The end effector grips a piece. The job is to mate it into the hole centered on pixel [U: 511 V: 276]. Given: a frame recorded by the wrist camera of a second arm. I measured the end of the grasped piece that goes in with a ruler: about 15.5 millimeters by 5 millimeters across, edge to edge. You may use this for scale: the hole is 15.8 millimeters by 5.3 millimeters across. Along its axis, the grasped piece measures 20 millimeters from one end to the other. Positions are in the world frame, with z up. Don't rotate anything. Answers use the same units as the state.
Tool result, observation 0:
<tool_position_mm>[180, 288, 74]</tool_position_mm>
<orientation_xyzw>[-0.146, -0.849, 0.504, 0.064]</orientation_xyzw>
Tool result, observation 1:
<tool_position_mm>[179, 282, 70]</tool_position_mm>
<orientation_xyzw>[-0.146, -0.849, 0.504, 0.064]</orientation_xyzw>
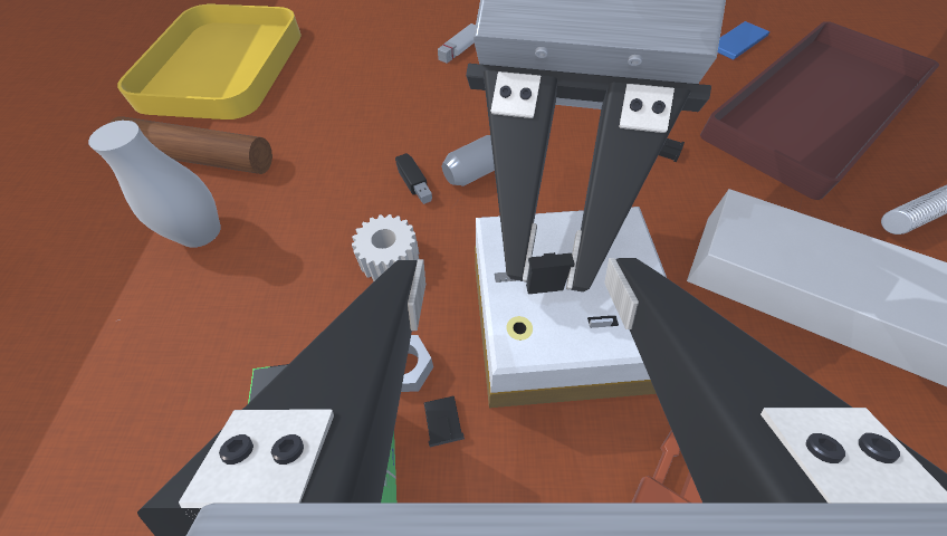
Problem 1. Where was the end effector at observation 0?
[180, 288, 74]
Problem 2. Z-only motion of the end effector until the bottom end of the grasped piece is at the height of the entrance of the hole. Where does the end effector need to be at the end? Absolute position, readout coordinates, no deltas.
[179, 282, 61]
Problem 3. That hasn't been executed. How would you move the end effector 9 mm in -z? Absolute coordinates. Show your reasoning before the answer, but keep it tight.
Now at [179, 282, 70]
Move by [0, 0, -9]
x: 179 + 0 = 179
y: 282 + 0 = 282
z: 70 - 9 = 61
Final answer: [179, 282, 61]
